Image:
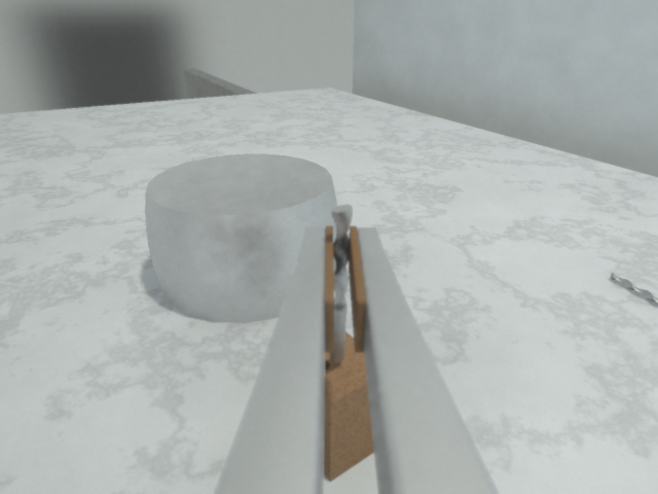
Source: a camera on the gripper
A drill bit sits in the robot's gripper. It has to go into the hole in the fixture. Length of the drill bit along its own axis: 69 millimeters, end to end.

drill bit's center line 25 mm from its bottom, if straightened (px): (337, 296)
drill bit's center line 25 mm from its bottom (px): (338, 315)
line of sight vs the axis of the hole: 48°
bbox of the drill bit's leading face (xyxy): [330, 351, 342, 361]
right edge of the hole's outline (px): (330, 364)
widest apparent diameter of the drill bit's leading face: 12 px
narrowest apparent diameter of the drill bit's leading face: 10 px
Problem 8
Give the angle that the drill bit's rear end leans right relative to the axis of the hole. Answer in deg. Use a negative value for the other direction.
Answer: 0
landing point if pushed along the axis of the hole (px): (336, 363)
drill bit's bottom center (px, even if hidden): (336, 356)
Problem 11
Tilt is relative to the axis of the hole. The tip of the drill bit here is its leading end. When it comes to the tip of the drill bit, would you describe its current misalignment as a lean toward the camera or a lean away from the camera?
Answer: Away
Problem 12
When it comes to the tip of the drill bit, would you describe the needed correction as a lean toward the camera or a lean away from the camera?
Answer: Toward
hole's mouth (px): (322, 364)
